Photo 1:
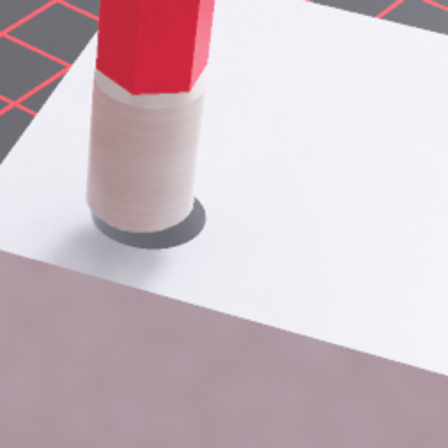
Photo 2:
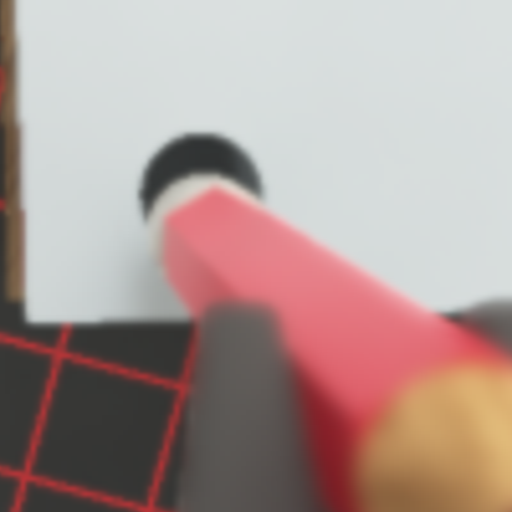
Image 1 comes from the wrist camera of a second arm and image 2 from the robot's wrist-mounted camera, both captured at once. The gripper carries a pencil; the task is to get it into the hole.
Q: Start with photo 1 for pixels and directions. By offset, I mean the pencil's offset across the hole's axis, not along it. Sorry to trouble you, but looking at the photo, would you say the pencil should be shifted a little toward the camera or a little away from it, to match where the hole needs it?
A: away
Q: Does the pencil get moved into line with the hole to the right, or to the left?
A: right
